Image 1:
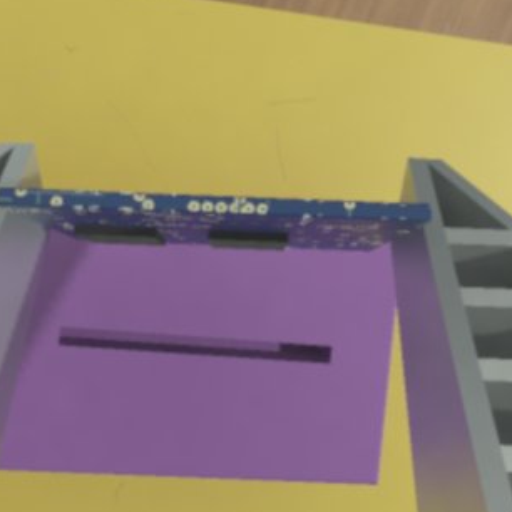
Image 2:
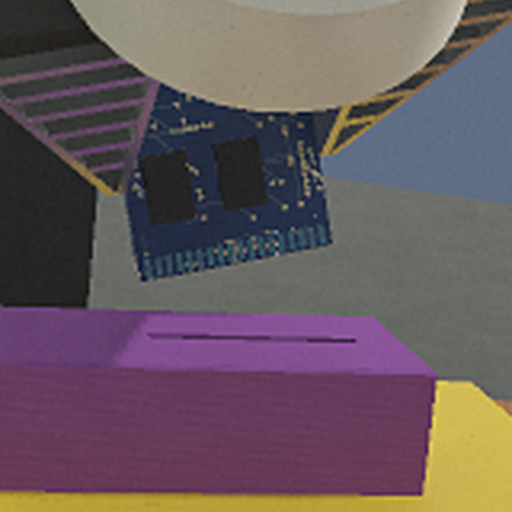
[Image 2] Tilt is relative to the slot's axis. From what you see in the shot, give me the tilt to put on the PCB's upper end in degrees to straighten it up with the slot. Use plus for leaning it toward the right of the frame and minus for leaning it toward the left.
15°

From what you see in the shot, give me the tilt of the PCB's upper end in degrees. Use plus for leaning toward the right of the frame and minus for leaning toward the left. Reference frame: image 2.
-15°

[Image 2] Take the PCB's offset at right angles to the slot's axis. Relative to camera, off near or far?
Far

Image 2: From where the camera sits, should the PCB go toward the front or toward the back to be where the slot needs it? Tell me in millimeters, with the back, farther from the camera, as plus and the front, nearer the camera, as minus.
-15 mm

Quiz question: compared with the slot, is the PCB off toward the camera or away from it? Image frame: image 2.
Away from it

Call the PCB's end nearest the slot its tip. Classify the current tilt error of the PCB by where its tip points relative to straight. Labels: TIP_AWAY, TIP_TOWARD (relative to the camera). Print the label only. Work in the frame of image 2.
TIP_TOWARD

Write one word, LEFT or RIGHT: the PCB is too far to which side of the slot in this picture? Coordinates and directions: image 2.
LEFT
